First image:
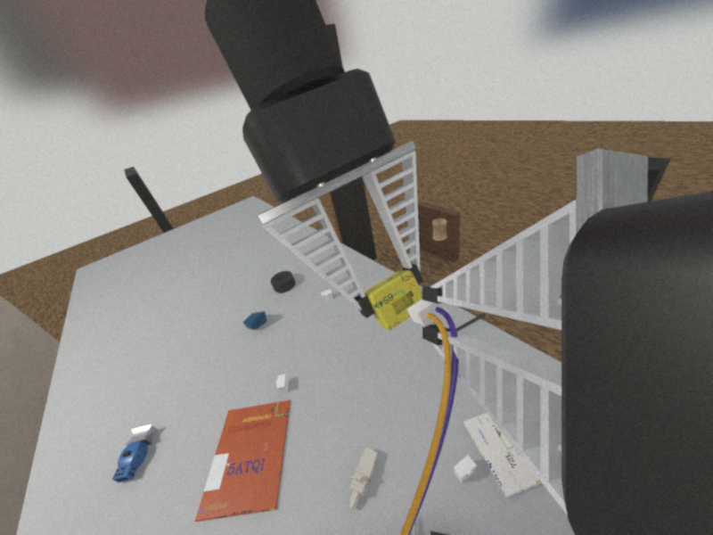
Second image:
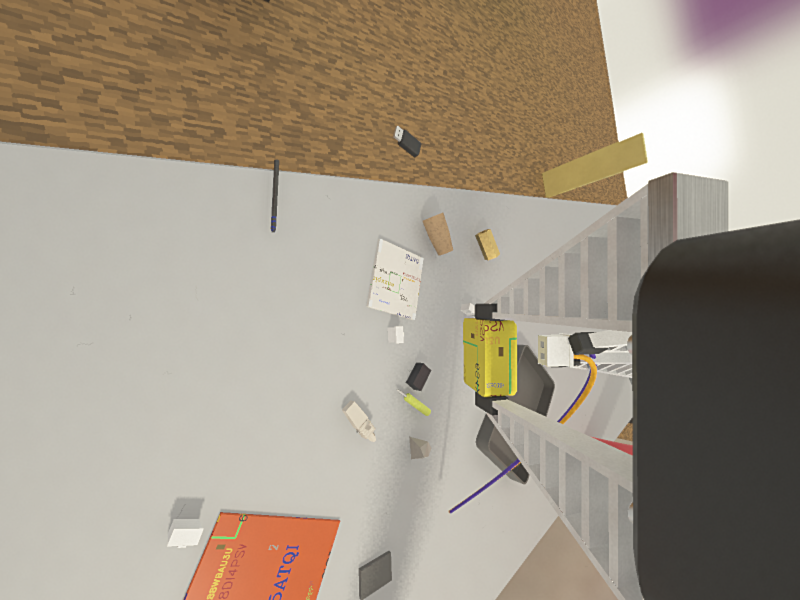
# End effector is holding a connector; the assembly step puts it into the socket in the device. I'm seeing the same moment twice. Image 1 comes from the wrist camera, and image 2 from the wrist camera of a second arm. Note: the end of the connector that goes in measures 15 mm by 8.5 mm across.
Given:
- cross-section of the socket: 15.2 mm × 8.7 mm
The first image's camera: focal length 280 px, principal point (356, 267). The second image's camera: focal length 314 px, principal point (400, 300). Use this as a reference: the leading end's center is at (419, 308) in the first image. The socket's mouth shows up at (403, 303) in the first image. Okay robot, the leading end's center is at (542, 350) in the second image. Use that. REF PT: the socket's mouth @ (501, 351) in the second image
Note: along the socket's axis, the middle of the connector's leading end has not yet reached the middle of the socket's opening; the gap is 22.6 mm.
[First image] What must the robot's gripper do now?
It's lined up and straight, so push it straight in.

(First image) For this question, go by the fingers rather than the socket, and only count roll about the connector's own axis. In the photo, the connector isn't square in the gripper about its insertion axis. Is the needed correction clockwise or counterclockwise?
Clockwise

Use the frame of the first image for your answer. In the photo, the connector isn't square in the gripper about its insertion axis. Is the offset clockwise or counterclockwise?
Counterclockwise
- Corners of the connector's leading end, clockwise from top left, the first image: (406, 309), (426, 295), (432, 308), (413, 321)
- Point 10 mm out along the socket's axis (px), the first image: (410, 305)
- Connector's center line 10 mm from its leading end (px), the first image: (429, 311)
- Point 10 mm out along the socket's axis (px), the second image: (519, 350)
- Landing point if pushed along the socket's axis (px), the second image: (501, 351)
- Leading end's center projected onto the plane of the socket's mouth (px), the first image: (403, 303)
